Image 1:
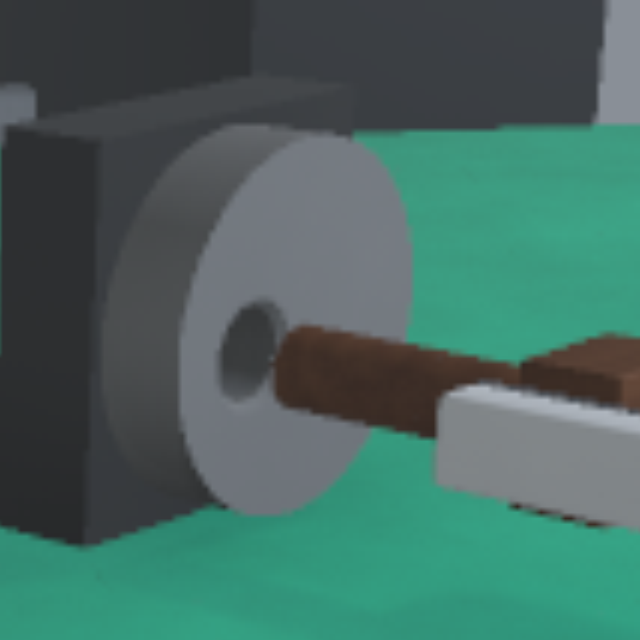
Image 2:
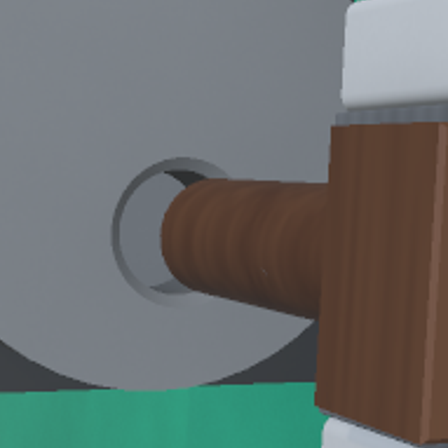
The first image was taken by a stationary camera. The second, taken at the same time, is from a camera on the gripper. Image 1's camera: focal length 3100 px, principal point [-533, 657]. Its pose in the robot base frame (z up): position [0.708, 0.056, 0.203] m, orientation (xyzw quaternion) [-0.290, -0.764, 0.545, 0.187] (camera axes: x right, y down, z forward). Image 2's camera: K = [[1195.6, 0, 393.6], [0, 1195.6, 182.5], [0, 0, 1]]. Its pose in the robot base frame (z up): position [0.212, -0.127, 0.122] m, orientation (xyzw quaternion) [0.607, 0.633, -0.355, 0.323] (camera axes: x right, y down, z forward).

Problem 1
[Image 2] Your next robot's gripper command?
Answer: It's lined up and straight, so push it straight in.
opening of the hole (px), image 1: [253, 355]
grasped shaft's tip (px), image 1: [298, 366]
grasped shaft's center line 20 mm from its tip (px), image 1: [387, 384]
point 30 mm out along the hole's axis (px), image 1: [387, 382]
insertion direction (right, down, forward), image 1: [-0.65, -0.24, 0.72]
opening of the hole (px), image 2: [184, 232]
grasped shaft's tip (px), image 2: [214, 236]
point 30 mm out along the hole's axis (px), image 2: [275, 243]
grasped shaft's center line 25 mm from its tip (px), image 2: [297, 248]
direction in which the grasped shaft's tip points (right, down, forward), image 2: [-0.54, -0.02, 0.84]
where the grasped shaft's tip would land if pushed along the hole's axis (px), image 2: [186, 232]
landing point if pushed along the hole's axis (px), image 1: [253, 357]
